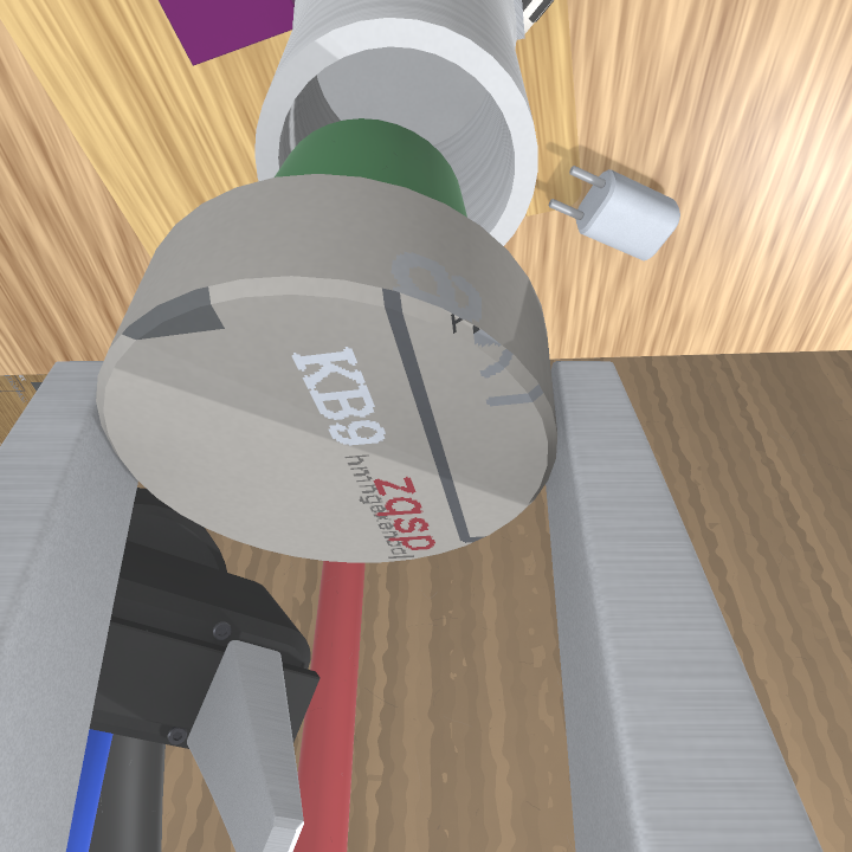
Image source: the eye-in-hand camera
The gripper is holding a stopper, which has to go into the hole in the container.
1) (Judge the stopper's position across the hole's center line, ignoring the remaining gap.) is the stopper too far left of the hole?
yes

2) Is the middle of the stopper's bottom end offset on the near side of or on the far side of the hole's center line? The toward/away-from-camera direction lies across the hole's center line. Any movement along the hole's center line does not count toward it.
far side

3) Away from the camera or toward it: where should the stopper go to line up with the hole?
Toward it

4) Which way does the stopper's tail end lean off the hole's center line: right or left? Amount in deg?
left, 2 deg

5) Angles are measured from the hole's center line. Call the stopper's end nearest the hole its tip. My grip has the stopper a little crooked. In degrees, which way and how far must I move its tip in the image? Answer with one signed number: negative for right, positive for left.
2°

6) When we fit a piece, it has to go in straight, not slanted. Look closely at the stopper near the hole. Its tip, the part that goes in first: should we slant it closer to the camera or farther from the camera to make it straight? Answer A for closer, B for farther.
B

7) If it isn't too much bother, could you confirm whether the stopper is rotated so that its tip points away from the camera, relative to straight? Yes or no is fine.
No

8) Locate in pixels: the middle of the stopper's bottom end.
(370, 208)

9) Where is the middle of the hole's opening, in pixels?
(397, 174)

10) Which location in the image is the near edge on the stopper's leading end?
(376, 119)

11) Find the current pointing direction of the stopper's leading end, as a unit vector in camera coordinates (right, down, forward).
[0.04, -0.78, 0.63]

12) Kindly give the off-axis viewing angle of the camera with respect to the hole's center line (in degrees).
27 deg

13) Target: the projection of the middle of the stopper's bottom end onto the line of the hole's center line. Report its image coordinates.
(396, 186)

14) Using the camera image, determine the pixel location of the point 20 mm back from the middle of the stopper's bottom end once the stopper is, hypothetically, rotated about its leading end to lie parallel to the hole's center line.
(361, 290)

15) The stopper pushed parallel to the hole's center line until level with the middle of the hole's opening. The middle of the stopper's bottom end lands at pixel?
(371, 197)
